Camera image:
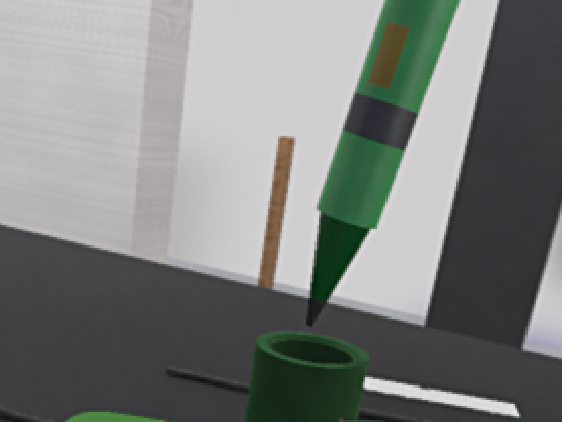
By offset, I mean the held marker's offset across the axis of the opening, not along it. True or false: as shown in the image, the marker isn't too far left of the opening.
False

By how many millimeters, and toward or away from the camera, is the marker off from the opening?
7.3 mm away from the camera.

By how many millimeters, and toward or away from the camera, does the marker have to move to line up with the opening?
7.3 mm toward the camera.

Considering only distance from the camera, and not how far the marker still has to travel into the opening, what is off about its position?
It is too far from the camera

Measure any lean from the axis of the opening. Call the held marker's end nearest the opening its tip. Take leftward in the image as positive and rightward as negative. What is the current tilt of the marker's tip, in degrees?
9°
